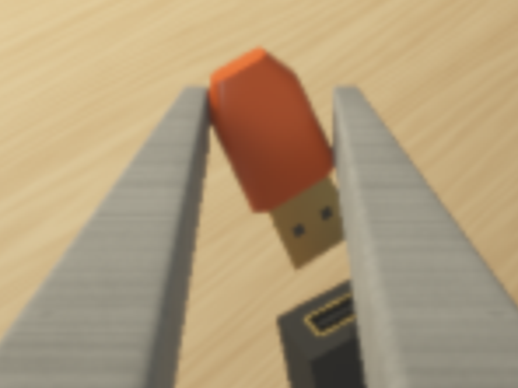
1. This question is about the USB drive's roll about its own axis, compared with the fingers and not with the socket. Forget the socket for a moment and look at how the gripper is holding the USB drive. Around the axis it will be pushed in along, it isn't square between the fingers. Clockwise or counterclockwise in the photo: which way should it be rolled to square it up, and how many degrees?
clockwise, 12.1 degrees

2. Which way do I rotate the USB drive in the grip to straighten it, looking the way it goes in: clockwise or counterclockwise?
clockwise

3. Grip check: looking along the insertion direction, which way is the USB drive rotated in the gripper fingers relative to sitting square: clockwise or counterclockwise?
Counterclockwise

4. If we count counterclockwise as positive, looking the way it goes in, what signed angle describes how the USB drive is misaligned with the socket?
-12.8°

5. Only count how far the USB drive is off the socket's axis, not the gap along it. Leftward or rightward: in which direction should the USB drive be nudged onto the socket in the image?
Rightward

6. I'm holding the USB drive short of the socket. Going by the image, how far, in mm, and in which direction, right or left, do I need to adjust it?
1.4 mm, right

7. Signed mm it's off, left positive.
1.4 mm

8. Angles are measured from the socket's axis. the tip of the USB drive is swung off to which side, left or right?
right

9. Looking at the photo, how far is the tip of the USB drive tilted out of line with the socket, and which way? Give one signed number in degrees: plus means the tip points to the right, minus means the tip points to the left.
14.5°

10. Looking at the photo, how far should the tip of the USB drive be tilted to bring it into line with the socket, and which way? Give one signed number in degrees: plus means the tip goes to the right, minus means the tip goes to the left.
-14.5°
